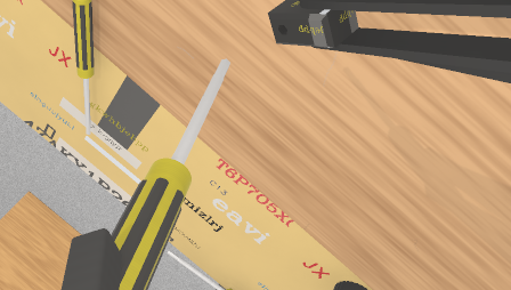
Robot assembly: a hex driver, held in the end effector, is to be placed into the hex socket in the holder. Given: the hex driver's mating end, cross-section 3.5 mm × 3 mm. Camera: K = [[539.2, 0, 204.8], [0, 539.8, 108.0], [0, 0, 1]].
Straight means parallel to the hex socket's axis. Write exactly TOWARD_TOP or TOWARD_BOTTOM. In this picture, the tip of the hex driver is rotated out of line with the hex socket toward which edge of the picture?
TOWARD_TOP
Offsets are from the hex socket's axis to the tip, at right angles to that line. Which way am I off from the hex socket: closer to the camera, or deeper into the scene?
Deeper into the scene.
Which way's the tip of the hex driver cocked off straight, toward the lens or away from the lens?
Away
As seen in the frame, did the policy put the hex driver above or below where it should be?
Above
